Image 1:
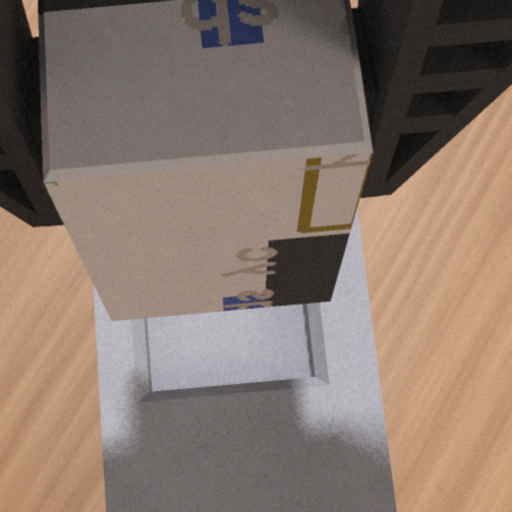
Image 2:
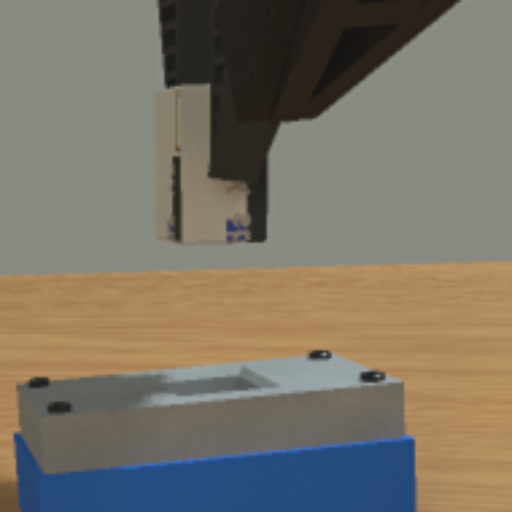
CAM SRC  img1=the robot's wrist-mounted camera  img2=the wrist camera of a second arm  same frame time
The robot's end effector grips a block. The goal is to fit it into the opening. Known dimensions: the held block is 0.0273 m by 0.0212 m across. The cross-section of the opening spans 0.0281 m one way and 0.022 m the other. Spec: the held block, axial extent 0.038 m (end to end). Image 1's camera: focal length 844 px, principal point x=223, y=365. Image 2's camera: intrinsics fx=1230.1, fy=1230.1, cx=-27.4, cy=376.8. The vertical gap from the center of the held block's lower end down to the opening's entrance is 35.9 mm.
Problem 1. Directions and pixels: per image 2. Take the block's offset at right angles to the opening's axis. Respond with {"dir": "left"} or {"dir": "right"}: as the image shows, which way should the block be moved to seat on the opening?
{"dir": "left"}
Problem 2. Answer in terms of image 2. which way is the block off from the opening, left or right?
right
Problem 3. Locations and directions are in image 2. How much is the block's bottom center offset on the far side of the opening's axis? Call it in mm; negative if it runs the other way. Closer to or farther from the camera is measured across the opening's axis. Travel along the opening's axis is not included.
1
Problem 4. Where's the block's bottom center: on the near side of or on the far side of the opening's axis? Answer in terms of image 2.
far side
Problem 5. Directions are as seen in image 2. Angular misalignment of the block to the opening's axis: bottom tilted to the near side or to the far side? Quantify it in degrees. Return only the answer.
1° to the near side
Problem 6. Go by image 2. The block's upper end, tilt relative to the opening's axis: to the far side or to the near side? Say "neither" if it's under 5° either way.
neither
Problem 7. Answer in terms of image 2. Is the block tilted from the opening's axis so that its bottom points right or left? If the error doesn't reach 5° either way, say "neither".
neither
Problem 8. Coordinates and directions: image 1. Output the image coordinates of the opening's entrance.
x=226, y=318
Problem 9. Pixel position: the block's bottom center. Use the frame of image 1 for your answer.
x=214, y=235
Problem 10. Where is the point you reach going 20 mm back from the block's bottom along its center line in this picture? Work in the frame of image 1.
x=207, y=157
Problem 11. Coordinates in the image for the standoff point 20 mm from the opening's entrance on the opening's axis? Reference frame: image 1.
x=223, y=282
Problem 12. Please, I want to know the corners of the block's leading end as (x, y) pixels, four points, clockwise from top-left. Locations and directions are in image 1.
x=109, y=175, x=306, y=157, x=324, y=298, x=117, y=317
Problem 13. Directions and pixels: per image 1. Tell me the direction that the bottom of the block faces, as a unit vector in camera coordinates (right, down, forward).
[0.03, 0.26, 0.96]
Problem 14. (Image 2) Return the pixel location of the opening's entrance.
x=212, y=380
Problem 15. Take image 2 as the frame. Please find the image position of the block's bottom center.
x=208, y=240
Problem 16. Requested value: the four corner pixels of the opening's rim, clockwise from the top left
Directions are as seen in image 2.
x=157, y=375, x=237, y=368, x=271, y=385, x=184, y=394
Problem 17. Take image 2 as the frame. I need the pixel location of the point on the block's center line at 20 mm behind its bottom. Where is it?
x=209, y=160
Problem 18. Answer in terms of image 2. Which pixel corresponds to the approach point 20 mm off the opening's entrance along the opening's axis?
x=208, y=303
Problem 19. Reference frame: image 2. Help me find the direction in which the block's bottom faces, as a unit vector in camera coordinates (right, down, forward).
[0.03, 0.99, 0.17]
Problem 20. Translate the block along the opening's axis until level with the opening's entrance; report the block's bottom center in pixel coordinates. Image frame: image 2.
x=215, y=379
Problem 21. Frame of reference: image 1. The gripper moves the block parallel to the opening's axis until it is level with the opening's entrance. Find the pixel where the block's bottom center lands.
x=221, y=312
